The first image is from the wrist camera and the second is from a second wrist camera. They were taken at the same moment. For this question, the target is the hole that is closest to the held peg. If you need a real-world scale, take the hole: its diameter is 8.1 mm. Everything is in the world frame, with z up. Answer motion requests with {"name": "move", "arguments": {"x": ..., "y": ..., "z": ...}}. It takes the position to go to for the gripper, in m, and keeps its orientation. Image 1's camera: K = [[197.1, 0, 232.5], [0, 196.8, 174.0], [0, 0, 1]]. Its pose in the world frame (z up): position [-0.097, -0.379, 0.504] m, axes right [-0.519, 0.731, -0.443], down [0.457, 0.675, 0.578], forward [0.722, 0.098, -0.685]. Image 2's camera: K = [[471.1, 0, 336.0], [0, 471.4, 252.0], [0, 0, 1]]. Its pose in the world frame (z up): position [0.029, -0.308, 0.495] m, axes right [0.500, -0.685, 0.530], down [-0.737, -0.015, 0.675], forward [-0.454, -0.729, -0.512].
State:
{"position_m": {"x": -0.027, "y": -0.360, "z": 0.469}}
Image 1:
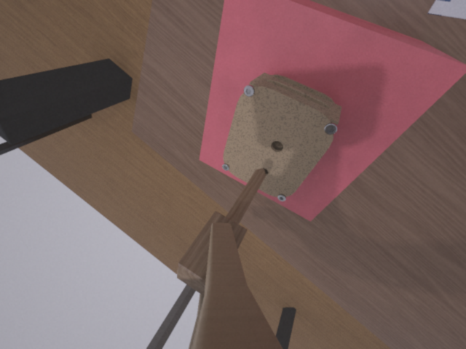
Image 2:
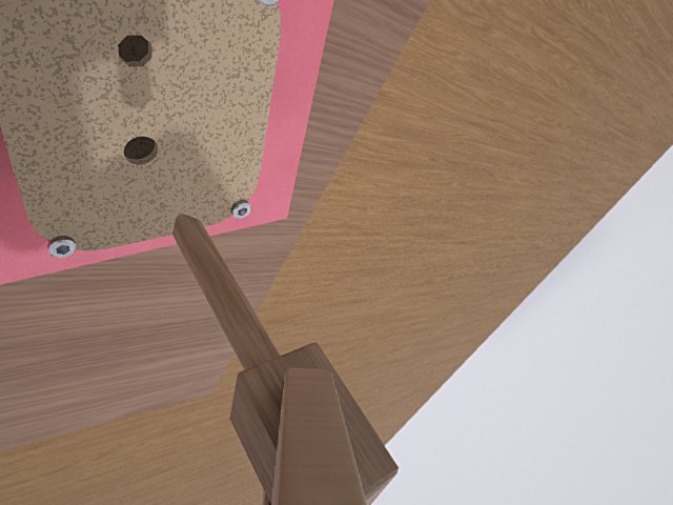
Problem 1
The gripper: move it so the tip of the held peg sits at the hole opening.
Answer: {"name": "move", "arguments": {"x": -0.028, "y": -0.360, "z": 0.443}}
